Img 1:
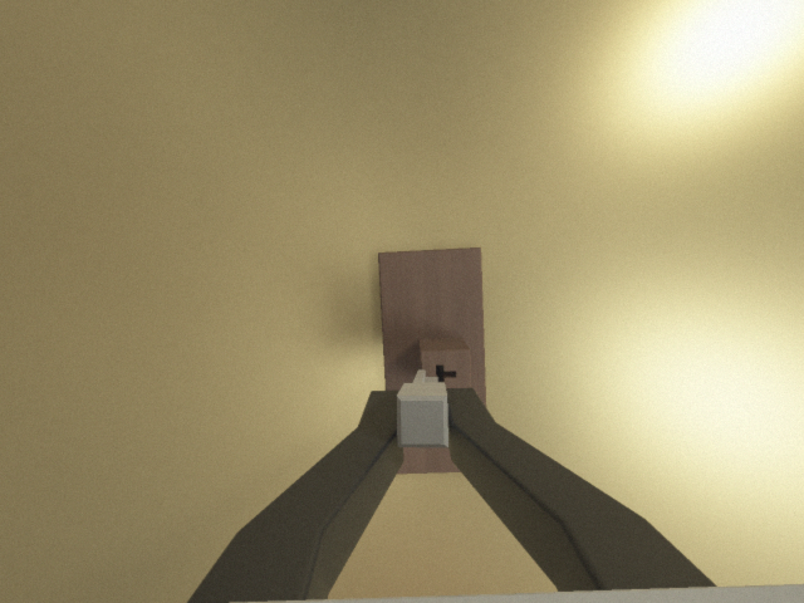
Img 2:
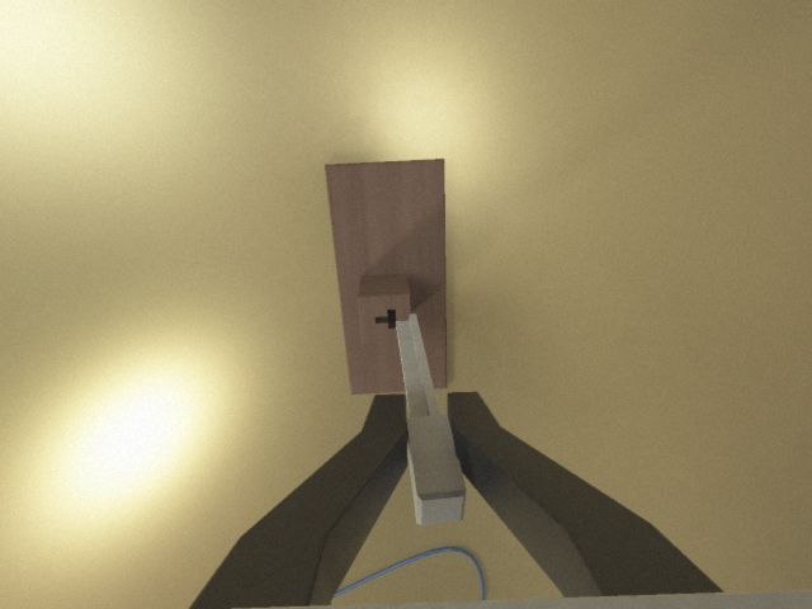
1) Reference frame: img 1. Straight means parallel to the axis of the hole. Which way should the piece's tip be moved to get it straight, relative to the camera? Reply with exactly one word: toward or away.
toward

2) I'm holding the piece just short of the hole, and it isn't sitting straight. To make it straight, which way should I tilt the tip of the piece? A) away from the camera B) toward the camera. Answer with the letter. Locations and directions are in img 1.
B

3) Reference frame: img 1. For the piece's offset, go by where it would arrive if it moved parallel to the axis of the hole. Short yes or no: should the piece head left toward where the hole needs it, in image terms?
No

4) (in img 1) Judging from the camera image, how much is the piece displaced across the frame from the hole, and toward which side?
8.2 mm toward the left
